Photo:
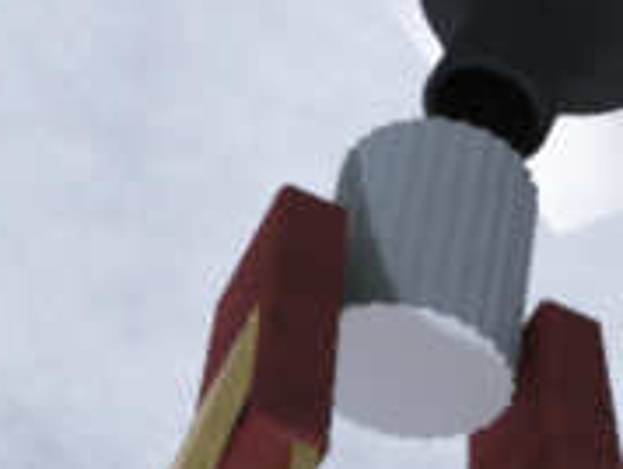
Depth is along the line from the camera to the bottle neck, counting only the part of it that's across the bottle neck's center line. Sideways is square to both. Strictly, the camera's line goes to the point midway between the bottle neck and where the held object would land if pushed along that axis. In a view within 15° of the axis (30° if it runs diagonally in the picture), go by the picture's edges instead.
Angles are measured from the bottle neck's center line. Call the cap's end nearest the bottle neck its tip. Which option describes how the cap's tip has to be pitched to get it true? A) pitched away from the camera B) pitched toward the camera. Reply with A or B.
A
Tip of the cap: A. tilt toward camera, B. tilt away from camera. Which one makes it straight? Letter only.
B
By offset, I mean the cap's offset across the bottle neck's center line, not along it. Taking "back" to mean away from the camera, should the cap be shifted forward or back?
forward
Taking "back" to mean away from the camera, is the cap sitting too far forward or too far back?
too far back
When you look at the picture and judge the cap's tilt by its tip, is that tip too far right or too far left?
The tip is too far left.
